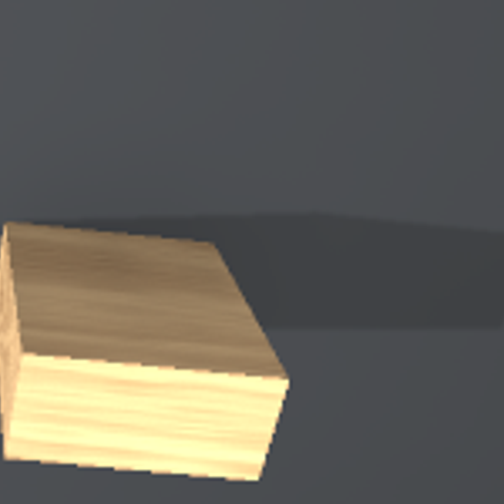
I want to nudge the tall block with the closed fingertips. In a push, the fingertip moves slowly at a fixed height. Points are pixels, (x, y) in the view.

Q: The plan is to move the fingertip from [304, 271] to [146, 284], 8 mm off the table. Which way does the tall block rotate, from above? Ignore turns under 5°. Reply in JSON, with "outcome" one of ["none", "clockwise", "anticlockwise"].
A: {"outcome": "none"}
